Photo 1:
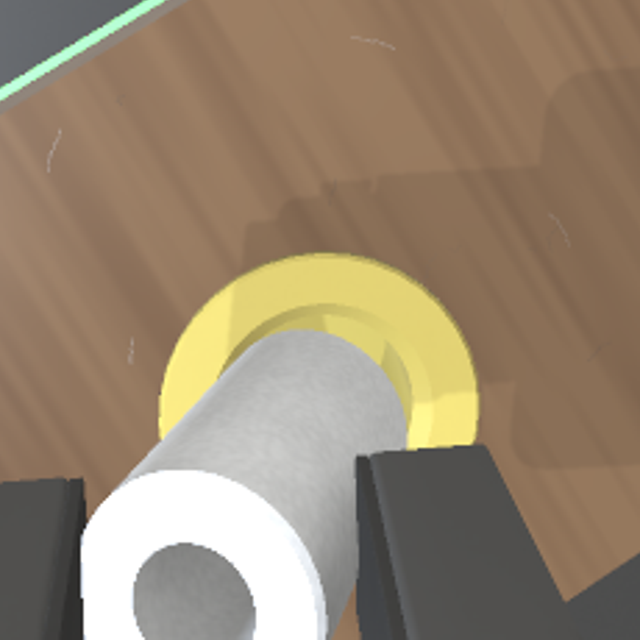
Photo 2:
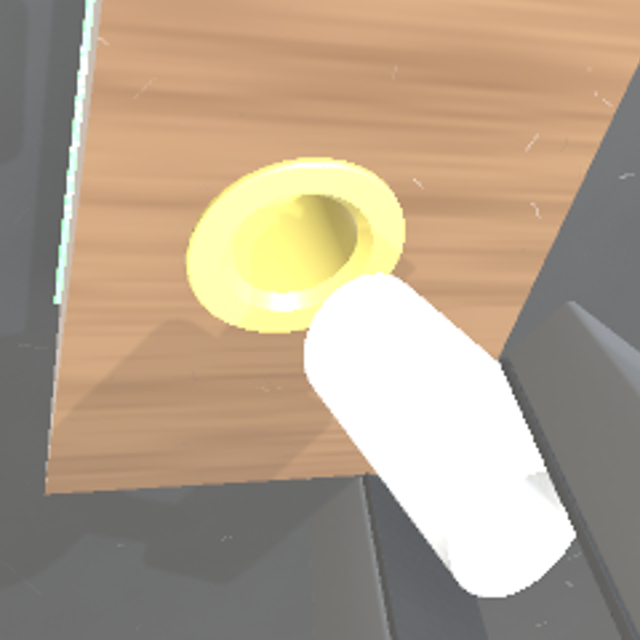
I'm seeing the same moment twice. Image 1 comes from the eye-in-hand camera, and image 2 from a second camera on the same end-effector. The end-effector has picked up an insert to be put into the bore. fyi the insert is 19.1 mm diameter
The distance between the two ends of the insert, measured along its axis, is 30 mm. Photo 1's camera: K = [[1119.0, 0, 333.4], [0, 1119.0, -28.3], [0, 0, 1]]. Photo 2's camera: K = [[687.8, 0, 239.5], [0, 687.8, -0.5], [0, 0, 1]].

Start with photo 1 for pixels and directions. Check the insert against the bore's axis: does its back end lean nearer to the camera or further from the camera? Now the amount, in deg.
nearer, 5°
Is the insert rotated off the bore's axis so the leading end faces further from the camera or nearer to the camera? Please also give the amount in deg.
further, 5°
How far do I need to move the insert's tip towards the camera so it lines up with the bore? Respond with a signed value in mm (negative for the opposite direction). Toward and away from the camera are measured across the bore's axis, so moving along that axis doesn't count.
-5.8
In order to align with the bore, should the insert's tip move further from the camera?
yes
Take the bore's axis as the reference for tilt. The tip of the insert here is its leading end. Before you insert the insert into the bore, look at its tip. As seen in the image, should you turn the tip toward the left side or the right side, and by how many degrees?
The left side, 20 degrees
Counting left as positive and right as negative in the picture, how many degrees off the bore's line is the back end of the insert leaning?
20°
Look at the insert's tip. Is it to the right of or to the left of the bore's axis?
left
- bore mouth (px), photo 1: (322, 414)
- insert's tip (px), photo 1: (309, 428)
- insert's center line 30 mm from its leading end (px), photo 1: (193, 607)
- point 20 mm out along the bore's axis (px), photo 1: (343, 508)
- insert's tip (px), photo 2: (363, 337)
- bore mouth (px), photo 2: (298, 254)
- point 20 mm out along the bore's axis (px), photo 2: (334, 367)
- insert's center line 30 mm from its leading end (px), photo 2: (527, 513)
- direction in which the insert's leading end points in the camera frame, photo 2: [-0.39, -0.15, 0.91]
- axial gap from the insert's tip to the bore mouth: 15.0 mm
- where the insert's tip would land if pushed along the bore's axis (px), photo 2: (333, 257)
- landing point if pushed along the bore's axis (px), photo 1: (298, 367)
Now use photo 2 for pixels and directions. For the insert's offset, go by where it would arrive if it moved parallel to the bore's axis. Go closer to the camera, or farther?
Closer.
